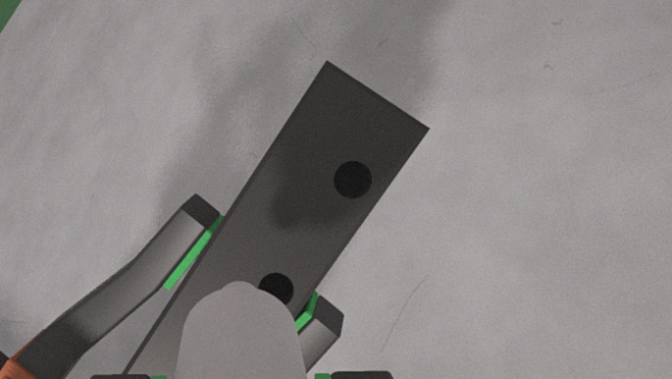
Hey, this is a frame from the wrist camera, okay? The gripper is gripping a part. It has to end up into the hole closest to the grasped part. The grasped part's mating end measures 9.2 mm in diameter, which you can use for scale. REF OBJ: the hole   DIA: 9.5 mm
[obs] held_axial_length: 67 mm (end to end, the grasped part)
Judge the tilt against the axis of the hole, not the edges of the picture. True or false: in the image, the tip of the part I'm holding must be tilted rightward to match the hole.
True
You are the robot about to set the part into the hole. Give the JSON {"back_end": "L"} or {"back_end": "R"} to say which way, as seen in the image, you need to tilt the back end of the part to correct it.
{"back_end": "L"}
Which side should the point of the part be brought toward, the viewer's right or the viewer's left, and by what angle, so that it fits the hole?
The viewer's right, 7°
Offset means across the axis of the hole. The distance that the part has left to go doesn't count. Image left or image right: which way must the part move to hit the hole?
Image right
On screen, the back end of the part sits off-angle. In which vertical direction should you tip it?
Up
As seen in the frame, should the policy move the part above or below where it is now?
Below
